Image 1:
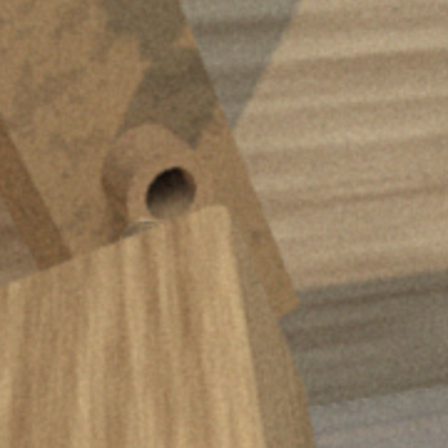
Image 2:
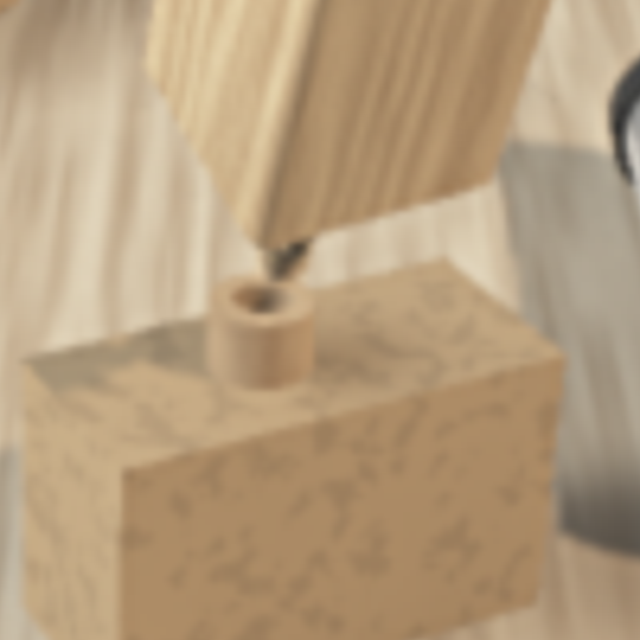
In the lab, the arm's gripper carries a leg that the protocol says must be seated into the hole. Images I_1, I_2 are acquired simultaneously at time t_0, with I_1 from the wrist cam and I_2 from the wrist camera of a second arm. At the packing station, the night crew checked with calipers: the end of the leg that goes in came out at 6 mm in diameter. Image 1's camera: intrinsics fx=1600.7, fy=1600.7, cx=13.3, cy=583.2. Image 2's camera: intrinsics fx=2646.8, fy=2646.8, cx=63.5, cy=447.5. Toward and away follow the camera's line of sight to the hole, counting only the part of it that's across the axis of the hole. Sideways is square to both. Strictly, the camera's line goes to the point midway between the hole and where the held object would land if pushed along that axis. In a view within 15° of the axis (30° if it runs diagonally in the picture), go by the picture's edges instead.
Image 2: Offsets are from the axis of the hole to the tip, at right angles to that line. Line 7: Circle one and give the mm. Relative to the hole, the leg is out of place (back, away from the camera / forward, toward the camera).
Forward, toward the camera, 7.2 mm
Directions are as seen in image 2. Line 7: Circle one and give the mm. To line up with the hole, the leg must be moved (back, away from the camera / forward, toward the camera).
Back, away from the camera, 7.2 mm
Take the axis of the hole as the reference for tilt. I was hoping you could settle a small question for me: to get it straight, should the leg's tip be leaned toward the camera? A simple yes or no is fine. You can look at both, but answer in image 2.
Yes
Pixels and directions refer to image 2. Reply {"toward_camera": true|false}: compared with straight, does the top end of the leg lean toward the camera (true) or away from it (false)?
{"toward_camera": true}
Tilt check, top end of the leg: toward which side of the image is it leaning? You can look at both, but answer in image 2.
Right
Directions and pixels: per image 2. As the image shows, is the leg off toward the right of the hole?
Yes
